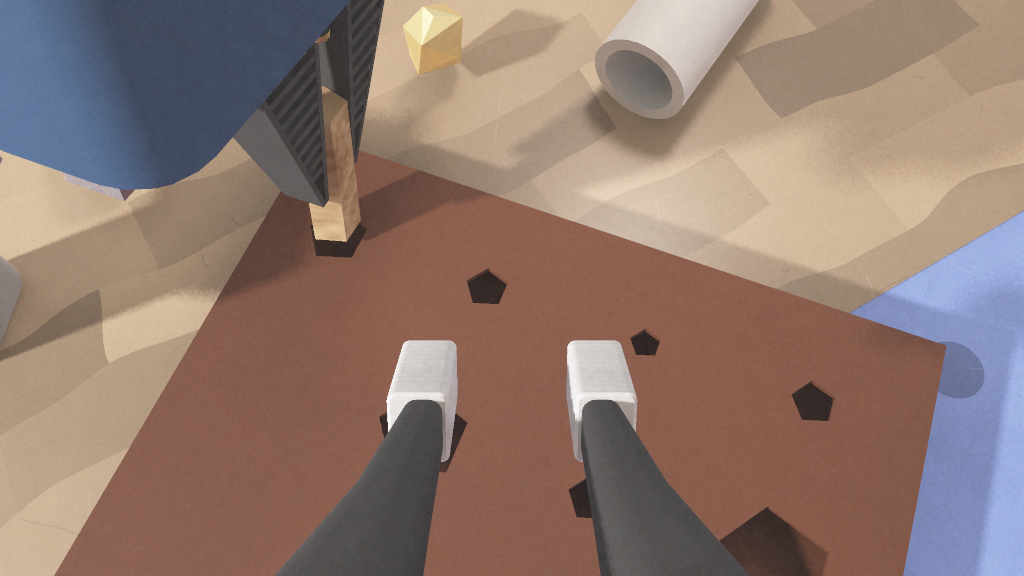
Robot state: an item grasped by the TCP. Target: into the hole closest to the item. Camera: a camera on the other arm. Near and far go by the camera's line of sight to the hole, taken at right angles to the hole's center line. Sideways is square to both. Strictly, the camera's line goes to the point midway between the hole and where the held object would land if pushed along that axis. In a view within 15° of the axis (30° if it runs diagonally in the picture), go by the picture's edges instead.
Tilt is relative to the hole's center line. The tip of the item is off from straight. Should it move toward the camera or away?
away
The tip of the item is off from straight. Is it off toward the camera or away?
toward
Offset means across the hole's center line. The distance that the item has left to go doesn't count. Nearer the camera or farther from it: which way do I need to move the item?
Nearer the camera.
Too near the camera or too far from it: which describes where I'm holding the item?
Too far from it.
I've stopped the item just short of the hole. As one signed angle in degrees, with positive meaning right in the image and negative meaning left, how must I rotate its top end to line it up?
-7.7°
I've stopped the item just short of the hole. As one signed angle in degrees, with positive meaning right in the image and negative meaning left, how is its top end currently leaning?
7.7°
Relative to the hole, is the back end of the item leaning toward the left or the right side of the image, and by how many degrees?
Toward the right side, 7.7 degrees
